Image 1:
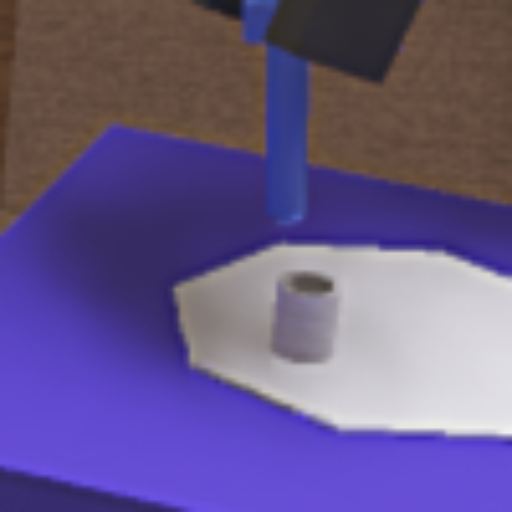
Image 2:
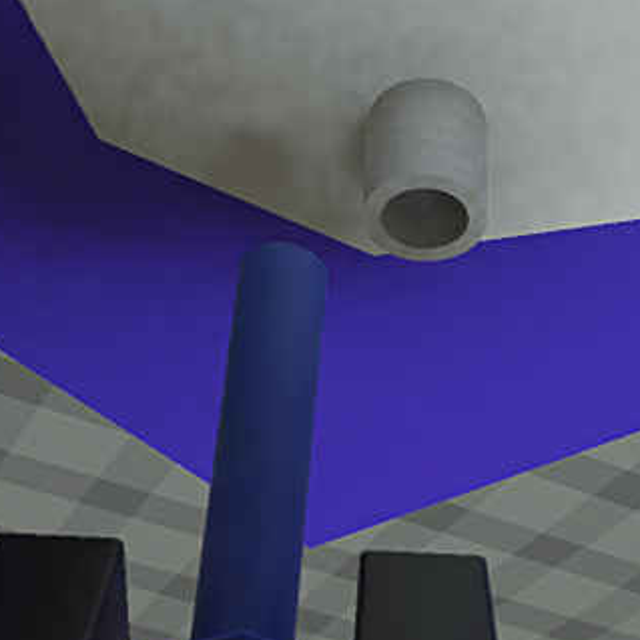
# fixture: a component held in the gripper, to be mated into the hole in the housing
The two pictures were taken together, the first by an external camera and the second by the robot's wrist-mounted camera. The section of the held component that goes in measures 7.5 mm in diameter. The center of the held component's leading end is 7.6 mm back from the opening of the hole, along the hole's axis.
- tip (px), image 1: x=286, y=217
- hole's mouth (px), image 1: x=310, y=284
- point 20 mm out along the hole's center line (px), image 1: x=324, y=178
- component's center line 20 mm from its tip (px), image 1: x=287, y=113
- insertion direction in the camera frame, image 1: [-0.10, 0.93, 0.36]
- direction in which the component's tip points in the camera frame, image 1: [0.01, 0.91, 0.42]
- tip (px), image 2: x=285, y=257
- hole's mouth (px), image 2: x=424, y=219
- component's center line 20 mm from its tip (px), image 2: x=261, y=471
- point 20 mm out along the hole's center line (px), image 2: x=420, y=398
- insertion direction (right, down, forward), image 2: [0.00, -0.77, 0.63]
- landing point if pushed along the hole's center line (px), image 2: x=292, y=193
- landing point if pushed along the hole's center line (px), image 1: x=281, y=256
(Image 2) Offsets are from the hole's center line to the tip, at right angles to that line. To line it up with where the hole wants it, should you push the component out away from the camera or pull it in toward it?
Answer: Push out
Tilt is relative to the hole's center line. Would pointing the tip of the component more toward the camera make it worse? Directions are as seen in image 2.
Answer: Yes
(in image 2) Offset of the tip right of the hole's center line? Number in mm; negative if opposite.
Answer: -12
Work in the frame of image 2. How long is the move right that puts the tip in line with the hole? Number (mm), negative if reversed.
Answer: 12
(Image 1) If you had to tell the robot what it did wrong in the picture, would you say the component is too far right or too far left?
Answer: I'd say it's too far left.
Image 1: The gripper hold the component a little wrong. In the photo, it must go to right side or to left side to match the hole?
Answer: Right side
